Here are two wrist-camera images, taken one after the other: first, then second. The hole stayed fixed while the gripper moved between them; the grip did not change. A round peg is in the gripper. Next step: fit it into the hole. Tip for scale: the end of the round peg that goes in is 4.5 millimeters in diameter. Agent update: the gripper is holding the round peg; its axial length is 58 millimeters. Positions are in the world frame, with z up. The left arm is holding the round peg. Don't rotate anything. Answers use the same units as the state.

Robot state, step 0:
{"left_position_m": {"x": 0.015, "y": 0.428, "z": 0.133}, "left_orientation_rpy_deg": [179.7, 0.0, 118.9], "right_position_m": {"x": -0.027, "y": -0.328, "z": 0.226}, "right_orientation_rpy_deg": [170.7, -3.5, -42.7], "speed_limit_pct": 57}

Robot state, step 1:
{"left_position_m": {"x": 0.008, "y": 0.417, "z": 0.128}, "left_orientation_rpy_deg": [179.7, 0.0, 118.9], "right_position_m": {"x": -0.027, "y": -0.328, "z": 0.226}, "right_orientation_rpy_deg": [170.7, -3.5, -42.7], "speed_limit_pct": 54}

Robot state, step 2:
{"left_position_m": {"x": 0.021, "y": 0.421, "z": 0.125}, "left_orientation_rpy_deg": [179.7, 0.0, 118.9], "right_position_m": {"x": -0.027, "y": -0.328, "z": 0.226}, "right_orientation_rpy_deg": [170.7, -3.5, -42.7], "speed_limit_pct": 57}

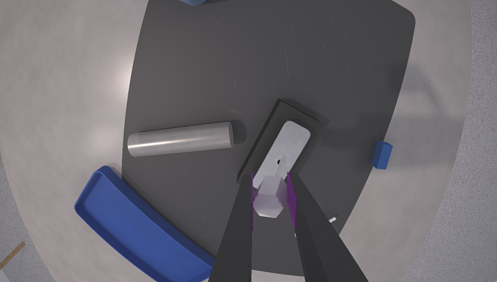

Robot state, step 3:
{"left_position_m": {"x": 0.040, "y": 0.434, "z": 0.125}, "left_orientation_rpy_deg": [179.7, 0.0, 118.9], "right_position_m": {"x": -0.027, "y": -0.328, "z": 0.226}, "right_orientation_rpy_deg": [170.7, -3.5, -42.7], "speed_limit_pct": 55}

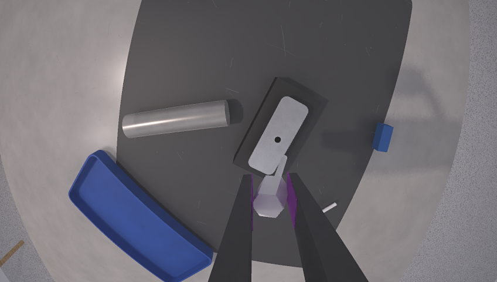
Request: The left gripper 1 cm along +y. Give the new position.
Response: {"x": 0.040, "y": 0.444, "z": 0.125}
